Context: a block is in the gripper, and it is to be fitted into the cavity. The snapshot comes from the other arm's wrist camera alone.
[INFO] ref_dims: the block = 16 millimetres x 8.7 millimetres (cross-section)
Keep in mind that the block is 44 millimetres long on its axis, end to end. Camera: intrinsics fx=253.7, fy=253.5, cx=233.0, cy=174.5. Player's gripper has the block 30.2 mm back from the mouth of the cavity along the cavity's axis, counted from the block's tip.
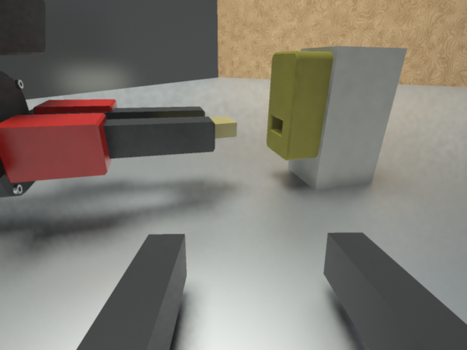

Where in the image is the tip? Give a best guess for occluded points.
[232, 126]
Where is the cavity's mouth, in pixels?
[276, 125]
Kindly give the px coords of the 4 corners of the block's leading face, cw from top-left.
[227, 116], [237, 122], [236, 136], [227, 129]
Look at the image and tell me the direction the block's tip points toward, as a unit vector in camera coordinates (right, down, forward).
[0.93, -0.14, 0.34]
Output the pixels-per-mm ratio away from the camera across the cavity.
0.7
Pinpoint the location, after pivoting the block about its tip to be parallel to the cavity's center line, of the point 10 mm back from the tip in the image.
[216, 127]
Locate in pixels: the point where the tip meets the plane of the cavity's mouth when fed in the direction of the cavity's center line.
[276, 123]
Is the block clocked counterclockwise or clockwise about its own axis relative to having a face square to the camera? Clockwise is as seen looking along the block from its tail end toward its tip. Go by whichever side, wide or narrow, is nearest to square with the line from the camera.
Clockwise
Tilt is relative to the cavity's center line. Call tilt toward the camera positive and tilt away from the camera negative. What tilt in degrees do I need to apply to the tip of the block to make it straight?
+5°
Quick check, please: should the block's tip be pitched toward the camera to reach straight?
Yes
